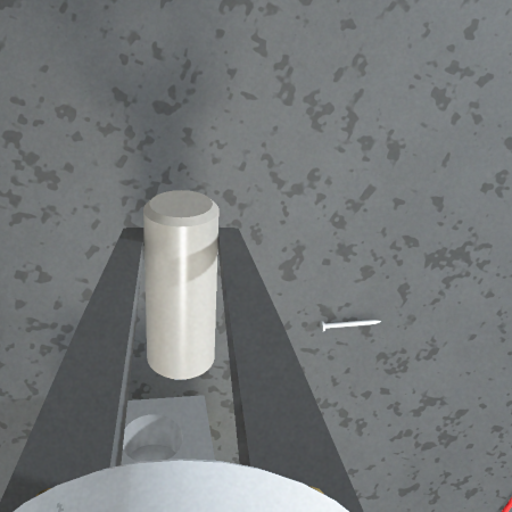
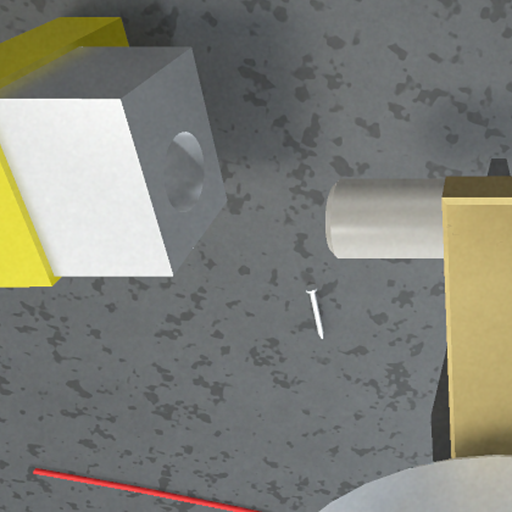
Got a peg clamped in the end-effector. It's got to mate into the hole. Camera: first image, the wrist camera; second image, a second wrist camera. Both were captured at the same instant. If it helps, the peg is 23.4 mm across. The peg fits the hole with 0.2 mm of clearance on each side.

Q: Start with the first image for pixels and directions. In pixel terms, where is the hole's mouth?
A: (152, 438)

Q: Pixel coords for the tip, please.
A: (180, 359)

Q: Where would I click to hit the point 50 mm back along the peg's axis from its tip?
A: (181, 232)

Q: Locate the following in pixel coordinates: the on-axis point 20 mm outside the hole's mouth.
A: (151, 398)

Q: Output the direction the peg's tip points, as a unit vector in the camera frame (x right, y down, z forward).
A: [-0.01, 0.92, 0.38]

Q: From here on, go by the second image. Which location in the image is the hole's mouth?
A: (185, 172)

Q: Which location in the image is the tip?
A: (334, 218)

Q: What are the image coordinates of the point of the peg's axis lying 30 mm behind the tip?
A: (436, 218)

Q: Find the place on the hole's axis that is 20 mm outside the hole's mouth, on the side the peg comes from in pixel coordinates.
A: (253, 172)

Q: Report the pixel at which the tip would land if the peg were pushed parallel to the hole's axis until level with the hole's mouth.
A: (179, 218)

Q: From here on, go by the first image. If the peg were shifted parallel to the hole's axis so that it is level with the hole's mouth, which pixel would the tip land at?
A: (180, 455)

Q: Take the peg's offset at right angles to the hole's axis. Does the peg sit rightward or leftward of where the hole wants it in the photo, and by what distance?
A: Rightward, 11 mm

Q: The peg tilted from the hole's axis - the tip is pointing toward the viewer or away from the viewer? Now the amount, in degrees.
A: 0.0°

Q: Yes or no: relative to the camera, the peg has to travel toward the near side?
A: No

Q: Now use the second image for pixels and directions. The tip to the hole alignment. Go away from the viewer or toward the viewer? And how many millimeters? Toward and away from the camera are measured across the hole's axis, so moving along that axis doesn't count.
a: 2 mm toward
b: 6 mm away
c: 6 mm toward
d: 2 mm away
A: d

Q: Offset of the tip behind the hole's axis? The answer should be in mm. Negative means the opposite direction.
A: -2
